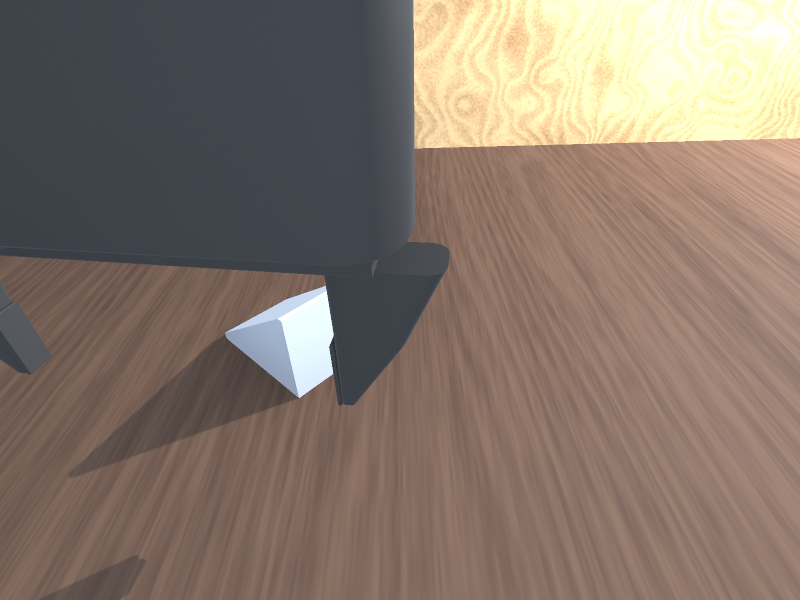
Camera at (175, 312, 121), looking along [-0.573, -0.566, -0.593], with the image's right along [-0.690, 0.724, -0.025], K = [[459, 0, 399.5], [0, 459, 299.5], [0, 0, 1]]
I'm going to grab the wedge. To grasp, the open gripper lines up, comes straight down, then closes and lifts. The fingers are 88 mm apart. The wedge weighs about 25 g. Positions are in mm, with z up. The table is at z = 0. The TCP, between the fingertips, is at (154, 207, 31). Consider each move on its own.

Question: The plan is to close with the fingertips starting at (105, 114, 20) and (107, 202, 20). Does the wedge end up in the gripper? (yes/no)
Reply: no

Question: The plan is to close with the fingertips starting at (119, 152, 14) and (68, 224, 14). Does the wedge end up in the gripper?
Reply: No
